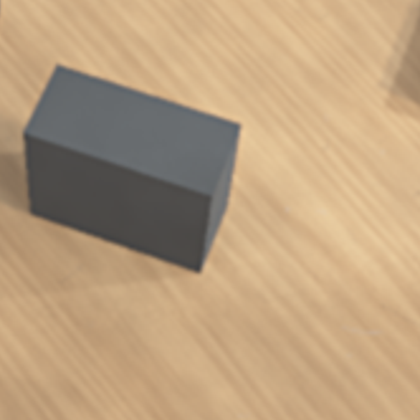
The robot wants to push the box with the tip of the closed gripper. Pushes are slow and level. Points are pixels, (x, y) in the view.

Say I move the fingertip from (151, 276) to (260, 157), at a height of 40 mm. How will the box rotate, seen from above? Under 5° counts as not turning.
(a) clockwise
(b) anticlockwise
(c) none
b
